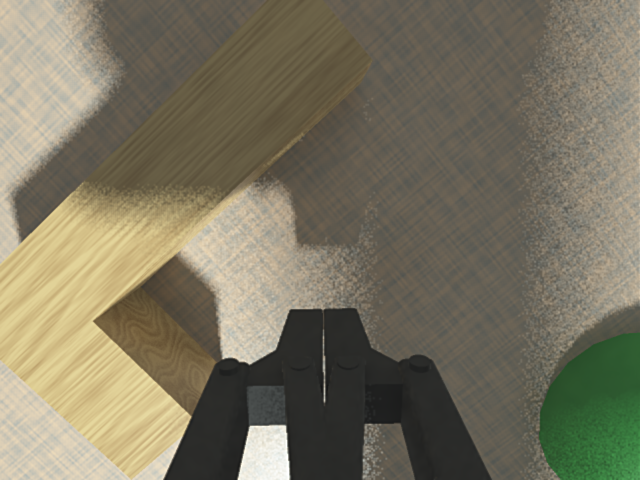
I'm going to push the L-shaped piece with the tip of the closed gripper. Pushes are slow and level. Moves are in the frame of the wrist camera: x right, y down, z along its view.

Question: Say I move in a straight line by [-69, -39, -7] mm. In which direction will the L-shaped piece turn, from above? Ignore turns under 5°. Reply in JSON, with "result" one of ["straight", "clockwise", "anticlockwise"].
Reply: {"result": "anticlockwise"}
